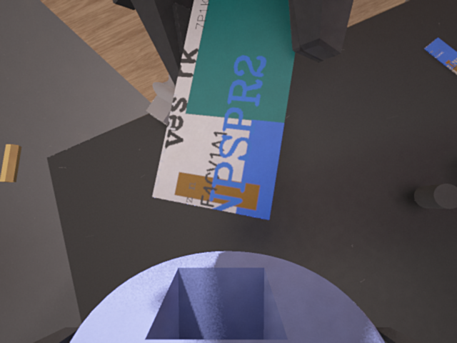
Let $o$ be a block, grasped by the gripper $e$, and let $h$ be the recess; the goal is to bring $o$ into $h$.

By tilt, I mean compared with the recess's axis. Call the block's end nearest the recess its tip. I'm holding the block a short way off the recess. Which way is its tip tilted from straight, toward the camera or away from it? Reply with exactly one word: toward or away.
toward
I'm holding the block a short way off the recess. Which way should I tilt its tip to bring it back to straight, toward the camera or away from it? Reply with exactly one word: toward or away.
away
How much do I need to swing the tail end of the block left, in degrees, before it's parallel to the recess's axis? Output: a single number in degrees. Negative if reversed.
10
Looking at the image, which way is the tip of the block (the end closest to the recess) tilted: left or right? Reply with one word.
left
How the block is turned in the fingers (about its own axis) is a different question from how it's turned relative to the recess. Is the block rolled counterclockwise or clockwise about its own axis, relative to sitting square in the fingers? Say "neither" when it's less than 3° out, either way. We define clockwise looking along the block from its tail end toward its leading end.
Counterclockwise
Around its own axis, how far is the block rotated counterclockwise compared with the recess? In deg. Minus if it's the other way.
-12
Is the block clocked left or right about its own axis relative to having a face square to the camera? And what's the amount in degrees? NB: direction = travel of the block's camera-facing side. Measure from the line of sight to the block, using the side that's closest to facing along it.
Left, 13°
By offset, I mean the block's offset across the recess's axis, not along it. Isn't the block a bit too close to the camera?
No
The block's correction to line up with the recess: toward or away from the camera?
Toward
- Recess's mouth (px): (219, 294)
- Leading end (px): (221, 206)
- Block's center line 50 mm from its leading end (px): (248, 51)
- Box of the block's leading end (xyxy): [152, 196, 270, 220]
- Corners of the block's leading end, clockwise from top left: (152, 196), (193, 198), (270, 213), (269, 220)
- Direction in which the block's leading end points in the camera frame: [-0.17, 0.98, -0.10]
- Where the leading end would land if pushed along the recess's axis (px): (221, 290)
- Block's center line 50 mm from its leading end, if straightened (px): (220, 32)
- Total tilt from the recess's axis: 14°
